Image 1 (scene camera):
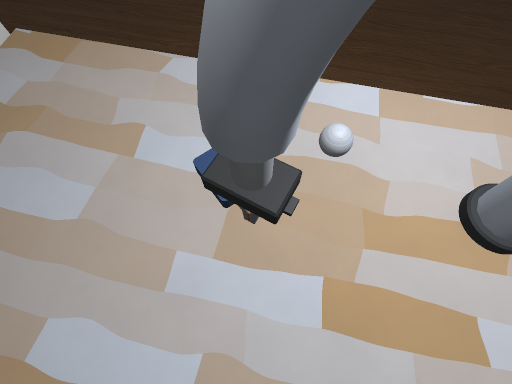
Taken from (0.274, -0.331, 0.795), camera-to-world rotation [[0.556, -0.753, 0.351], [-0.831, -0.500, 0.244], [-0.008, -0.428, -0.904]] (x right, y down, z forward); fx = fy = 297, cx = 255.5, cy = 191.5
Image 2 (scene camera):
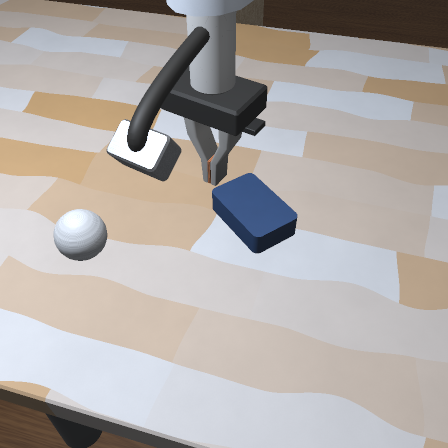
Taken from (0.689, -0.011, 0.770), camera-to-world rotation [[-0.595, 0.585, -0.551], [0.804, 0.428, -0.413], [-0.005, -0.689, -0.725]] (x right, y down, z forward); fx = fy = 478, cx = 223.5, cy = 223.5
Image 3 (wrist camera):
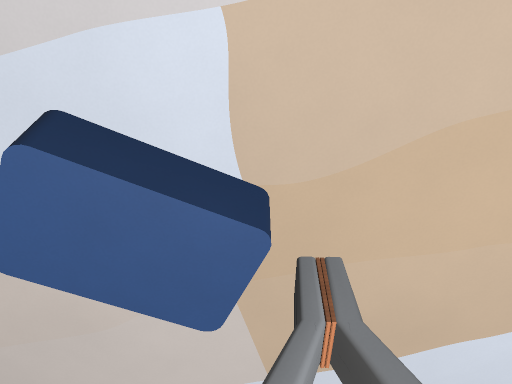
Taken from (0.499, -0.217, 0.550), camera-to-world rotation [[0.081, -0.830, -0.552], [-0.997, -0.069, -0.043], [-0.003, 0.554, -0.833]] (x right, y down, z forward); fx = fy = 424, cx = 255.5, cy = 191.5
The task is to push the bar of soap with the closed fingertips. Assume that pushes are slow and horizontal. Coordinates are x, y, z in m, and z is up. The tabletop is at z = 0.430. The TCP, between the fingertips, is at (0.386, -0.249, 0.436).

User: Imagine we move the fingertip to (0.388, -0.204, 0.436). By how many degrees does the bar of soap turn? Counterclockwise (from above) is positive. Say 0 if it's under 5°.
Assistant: -11

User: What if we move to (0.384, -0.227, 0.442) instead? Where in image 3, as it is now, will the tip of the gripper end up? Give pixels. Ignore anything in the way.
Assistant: (257, 292)

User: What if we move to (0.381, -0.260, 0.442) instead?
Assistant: (346, 303)

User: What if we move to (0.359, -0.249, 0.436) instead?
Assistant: (306, 325)
